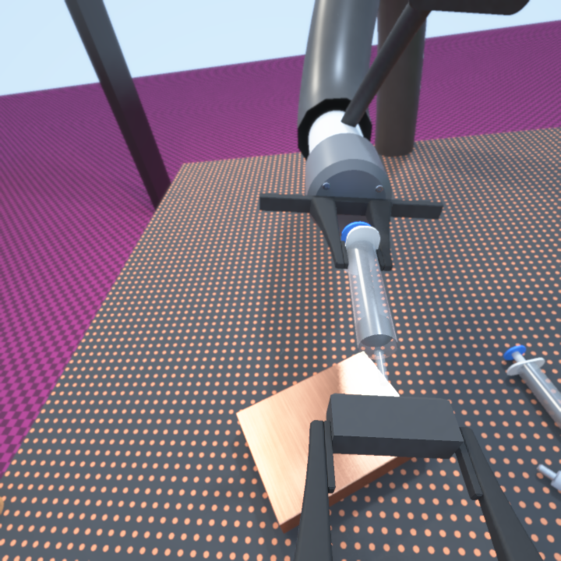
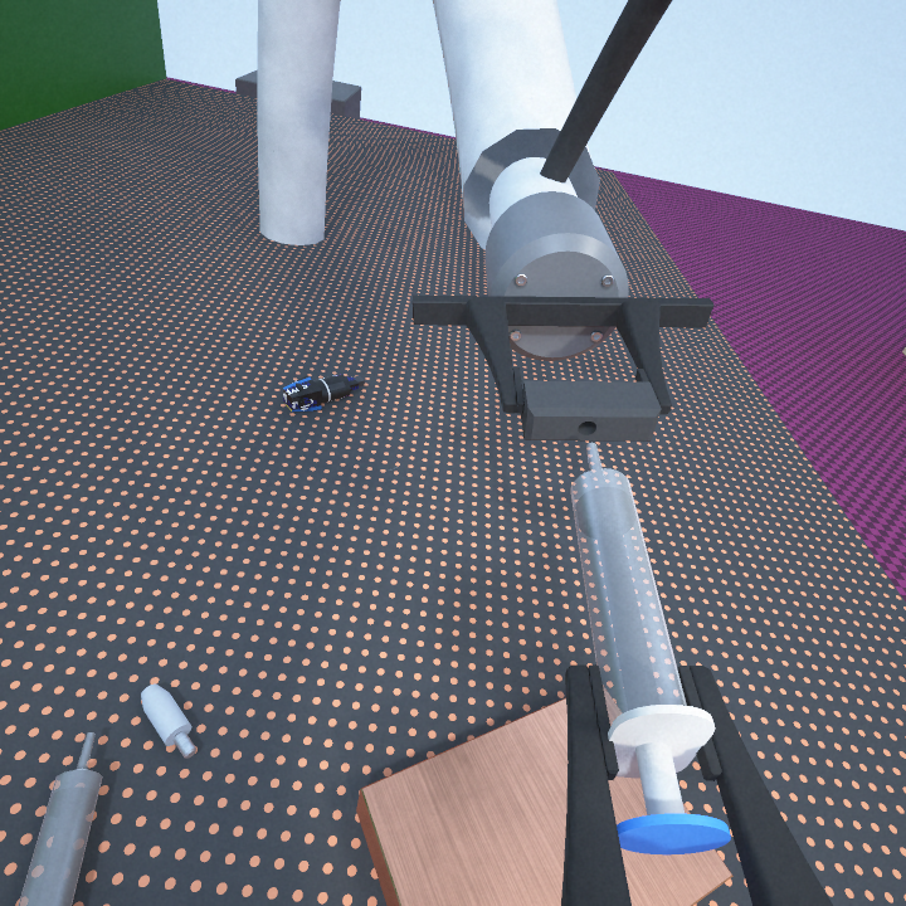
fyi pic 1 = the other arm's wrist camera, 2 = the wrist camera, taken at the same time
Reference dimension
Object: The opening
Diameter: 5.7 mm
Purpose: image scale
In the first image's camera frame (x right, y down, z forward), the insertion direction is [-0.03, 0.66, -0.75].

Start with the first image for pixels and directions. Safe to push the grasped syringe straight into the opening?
Yes. It's lined up and straight, so slide it straight in.
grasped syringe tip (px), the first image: (384, 384)
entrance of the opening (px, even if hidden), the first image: (388, 402)
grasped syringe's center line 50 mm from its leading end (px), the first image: (368, 294)
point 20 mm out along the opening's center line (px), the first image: (379, 357)
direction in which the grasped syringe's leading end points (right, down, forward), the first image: [-0.06, 0.65, -0.76]
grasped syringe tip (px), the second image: (591, 446)
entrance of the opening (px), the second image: (587, 428)
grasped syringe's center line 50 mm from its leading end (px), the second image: (619, 587)
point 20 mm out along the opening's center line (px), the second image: (599, 473)
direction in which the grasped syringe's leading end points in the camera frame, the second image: [0.04, -0.69, 0.73]
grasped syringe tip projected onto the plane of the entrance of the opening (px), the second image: (586, 429)
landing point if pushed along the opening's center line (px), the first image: (388, 403)
